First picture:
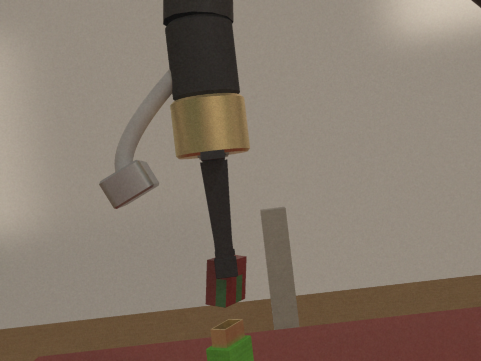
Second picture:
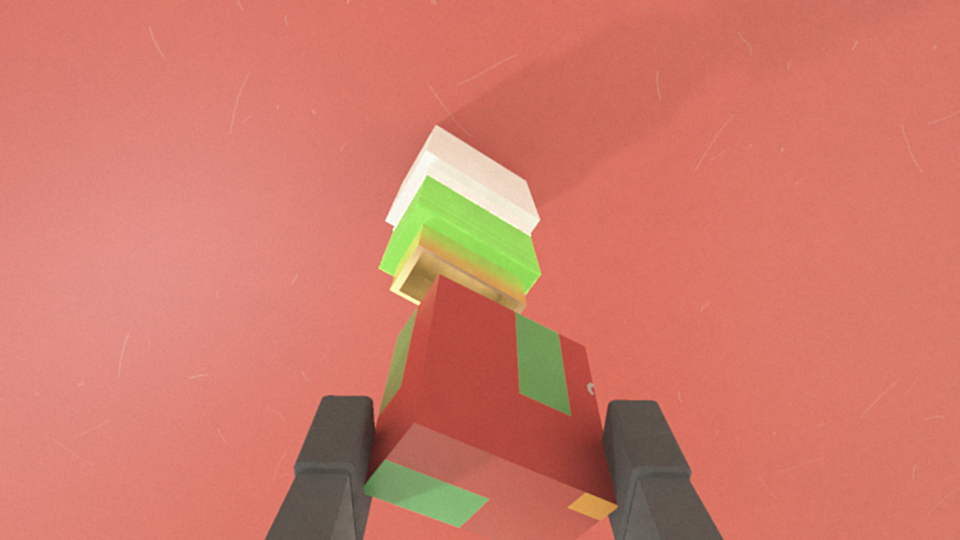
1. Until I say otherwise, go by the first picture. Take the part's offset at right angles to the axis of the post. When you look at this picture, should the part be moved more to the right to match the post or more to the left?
left

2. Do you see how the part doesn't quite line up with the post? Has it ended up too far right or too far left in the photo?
It's ended up too far right.

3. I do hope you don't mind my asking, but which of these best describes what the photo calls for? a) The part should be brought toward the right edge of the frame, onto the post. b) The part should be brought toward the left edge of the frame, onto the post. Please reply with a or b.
b

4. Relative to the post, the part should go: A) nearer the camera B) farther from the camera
A

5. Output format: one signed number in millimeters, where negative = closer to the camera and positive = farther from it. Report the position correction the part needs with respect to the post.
-6.8

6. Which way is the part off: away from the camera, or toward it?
away

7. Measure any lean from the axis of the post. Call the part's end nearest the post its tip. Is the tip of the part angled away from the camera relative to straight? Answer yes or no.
yes

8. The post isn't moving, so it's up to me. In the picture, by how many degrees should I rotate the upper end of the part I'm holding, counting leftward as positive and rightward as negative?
8°

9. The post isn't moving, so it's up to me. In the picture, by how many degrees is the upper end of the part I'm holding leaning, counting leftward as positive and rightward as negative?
-8°
